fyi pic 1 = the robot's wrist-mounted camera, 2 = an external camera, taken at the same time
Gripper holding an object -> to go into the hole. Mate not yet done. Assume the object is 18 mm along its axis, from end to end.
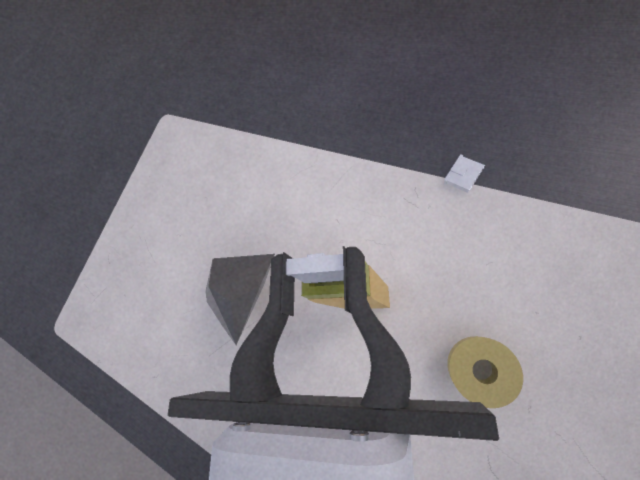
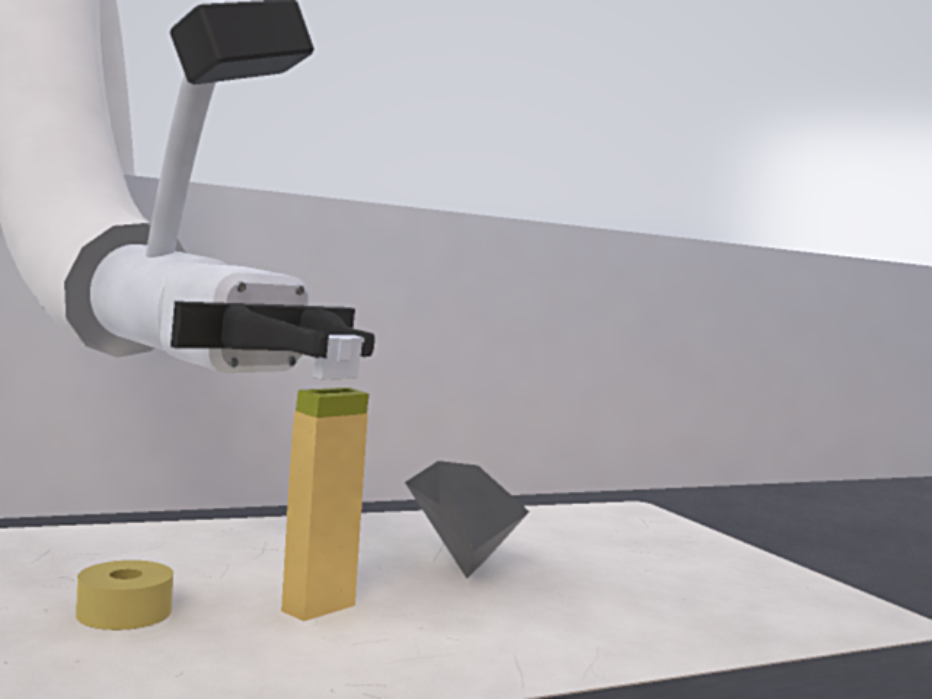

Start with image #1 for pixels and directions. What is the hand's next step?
It's lined up and straight, so guide it straight in.

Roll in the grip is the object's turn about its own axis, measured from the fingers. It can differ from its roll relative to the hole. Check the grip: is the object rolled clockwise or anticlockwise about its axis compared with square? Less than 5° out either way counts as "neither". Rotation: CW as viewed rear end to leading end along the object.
neither
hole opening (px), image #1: [332, 278]
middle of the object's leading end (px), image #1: [328, 275]
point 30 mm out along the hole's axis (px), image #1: [309, 260]
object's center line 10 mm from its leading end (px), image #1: [321, 269]
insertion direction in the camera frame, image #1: [0.31, 0.32, 0.90]
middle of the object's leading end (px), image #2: [335, 377]
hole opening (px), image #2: [334, 391]
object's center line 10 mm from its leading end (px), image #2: [338, 355]
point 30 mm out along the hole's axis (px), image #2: [342, 323]
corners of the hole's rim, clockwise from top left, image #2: [310, 391], [347, 388], [357, 391], [320, 393]
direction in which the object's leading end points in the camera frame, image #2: [-0.13, 0.98, 0.12]
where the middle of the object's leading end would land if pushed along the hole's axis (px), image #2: [334, 391]
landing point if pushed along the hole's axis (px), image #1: [332, 278]
